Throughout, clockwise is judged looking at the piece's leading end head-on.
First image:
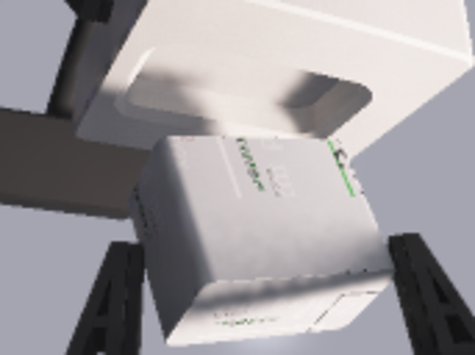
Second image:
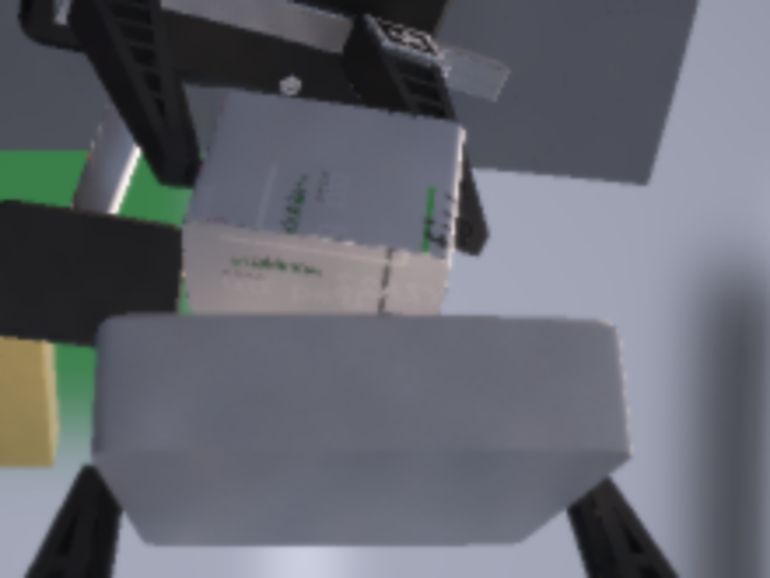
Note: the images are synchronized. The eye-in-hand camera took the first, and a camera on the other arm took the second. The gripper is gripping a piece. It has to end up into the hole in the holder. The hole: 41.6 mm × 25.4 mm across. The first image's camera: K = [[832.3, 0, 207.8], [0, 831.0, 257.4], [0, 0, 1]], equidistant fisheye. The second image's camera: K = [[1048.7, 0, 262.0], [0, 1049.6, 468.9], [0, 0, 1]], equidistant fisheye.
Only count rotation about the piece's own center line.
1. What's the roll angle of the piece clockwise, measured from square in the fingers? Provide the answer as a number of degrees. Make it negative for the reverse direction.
-22

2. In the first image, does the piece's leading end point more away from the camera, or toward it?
away

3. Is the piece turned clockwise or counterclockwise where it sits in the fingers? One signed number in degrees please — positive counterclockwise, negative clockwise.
22
